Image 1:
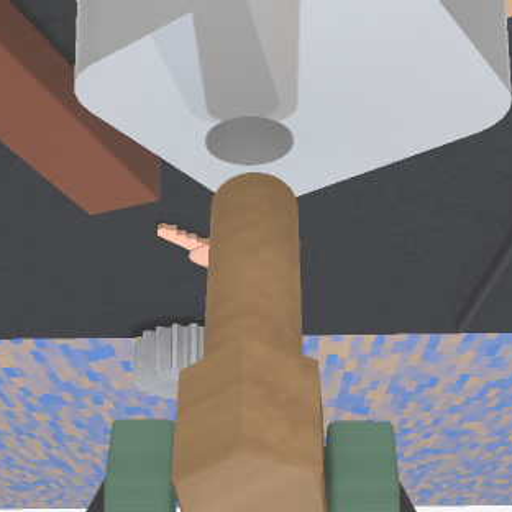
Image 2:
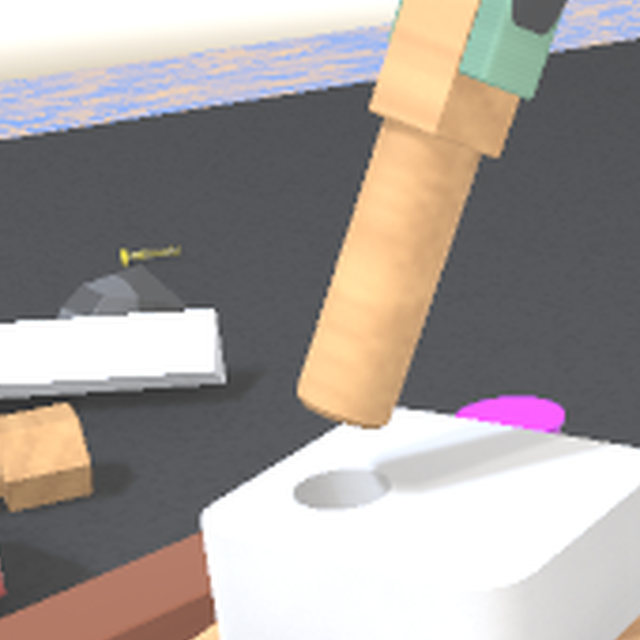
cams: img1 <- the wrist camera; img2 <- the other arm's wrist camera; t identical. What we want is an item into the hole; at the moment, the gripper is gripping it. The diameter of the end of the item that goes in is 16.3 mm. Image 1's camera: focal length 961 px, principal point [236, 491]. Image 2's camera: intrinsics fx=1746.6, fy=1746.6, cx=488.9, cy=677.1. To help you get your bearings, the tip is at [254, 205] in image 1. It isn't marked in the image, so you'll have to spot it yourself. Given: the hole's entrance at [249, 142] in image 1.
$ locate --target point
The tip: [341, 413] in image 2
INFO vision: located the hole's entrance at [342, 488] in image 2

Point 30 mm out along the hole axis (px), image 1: [250, 288]
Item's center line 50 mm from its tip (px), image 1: [252, 402]
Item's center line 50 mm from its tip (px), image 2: [439, 118]
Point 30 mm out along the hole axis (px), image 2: [321, 320]
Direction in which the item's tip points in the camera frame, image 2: [-0.34, 0.89, 0.31]
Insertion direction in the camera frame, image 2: [0.07, 0.86, 0.51]
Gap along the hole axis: 14 mm
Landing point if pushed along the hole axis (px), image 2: [350, 489]
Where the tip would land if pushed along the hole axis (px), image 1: [254, 138]
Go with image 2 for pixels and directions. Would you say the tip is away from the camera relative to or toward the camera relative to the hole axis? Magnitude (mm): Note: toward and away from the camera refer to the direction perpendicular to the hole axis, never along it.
Toward, 1 mm
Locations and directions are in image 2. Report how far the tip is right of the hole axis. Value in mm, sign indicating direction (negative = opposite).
1
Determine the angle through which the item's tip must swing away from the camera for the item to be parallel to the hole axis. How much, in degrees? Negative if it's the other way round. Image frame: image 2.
8
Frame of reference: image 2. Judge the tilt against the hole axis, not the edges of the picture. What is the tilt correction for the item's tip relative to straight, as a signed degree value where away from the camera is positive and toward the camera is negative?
+8°
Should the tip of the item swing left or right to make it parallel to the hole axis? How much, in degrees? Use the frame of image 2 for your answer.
Right, 25°
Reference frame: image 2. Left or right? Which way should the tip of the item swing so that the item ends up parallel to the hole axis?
Right
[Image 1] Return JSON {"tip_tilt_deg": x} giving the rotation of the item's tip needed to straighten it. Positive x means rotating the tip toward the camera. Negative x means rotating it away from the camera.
{"tip_tilt_deg": 26}
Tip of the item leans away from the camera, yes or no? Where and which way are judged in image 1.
Yes
